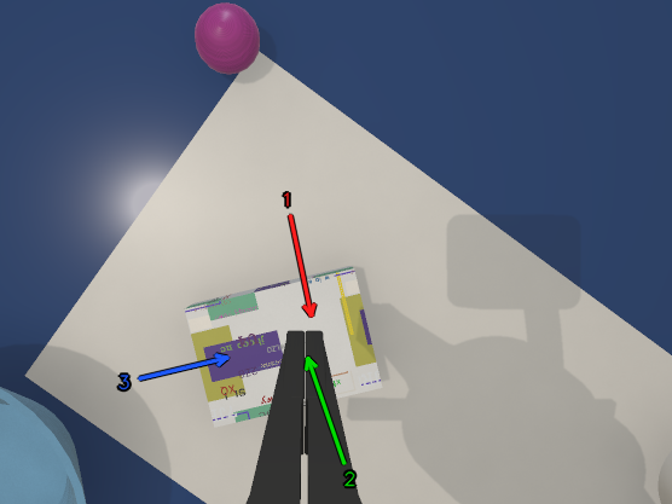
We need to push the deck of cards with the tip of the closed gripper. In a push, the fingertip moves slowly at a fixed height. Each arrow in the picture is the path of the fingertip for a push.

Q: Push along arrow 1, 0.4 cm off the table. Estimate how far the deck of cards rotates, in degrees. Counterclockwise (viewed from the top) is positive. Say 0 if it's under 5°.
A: -24
